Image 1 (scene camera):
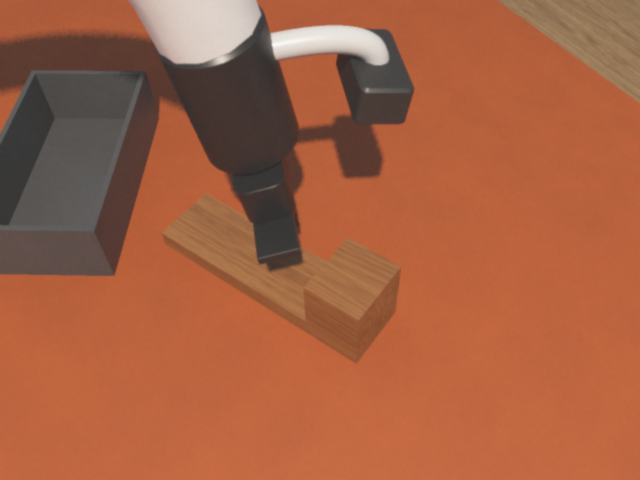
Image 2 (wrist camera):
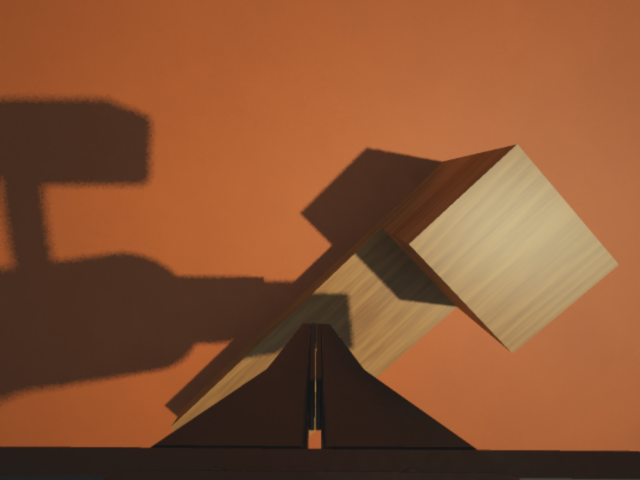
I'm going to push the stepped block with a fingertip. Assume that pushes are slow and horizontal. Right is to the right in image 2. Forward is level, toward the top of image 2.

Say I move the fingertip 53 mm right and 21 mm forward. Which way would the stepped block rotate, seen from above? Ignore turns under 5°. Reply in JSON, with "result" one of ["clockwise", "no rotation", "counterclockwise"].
{"result": "no rotation"}
